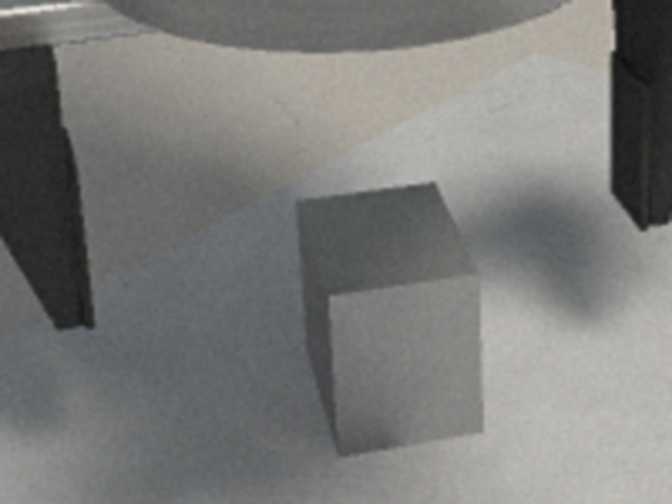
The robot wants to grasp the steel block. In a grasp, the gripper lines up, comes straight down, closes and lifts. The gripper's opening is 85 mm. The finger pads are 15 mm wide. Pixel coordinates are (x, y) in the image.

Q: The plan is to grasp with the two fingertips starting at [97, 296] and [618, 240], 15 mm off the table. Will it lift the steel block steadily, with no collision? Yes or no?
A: Yes
